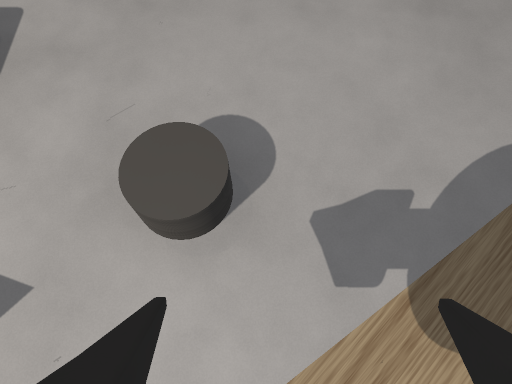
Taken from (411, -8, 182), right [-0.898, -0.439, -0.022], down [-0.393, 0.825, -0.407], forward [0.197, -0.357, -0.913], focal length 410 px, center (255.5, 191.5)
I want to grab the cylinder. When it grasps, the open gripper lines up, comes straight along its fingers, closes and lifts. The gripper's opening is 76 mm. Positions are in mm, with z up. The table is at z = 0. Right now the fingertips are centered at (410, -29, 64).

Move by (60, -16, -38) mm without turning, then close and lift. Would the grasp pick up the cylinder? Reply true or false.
false

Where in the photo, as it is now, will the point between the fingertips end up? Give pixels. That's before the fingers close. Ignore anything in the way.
(173, 215)
